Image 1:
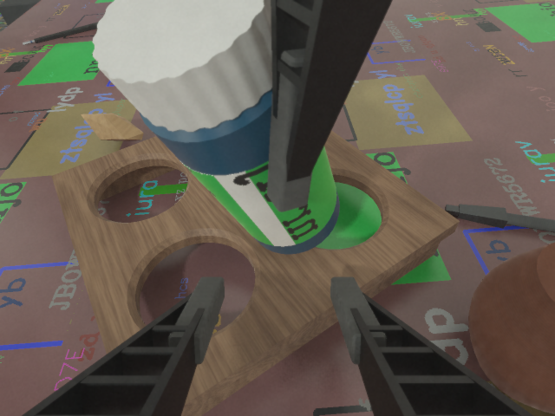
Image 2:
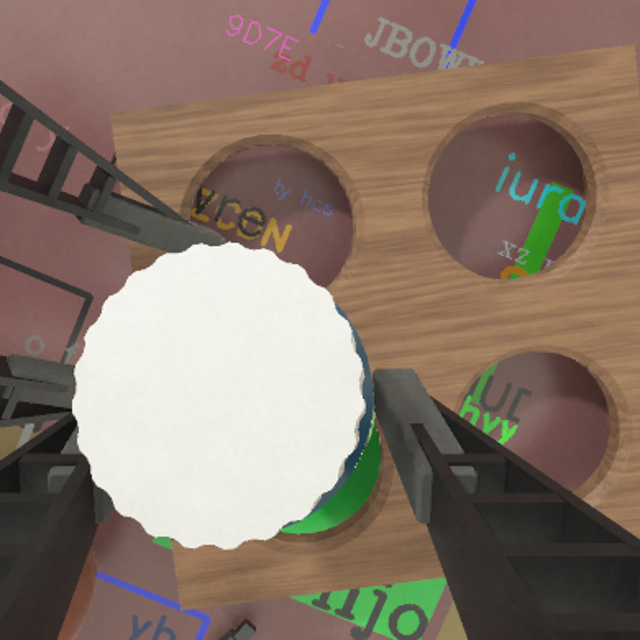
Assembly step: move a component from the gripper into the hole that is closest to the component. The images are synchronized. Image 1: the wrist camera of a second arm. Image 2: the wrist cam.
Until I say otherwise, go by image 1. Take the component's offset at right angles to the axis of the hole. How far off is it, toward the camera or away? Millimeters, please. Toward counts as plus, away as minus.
+9 mm

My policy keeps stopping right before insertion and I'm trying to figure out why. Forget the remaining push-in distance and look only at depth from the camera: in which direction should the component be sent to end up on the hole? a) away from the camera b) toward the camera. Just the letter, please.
a

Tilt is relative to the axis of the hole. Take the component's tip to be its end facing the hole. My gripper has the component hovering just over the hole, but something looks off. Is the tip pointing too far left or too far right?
Too far right.

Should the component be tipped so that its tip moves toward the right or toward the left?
Its tip should move toward the left.

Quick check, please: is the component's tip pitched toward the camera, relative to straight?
No

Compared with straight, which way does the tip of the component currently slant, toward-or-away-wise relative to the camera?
Away from the camera

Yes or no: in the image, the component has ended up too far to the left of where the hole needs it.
Yes

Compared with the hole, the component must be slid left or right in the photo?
Right

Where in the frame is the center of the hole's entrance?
[330, 204]

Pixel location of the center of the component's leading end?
[293, 211]

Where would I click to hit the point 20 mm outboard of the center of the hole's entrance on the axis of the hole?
[333, 165]

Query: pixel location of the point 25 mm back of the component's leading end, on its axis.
[274, 177]

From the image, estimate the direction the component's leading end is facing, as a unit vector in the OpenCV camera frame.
[0.27, 0.42, 0.87]

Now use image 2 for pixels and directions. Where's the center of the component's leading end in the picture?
[300, 406]

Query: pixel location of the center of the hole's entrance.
[302, 466]

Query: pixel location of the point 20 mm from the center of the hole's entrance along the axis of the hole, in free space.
[308, 505]

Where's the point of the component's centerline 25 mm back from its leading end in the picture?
[285, 402]

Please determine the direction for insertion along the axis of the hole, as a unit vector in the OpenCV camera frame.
[0.00, -0.06, 1.00]

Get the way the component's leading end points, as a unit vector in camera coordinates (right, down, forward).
[0.17, 0.27, 0.95]

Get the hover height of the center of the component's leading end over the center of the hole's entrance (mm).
6

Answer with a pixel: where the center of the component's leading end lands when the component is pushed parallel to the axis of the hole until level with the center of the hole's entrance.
[299, 398]

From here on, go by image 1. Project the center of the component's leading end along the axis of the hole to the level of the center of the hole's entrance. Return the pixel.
[293, 221]

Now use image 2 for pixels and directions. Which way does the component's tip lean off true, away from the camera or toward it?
Away

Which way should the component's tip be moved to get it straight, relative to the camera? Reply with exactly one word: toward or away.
toward
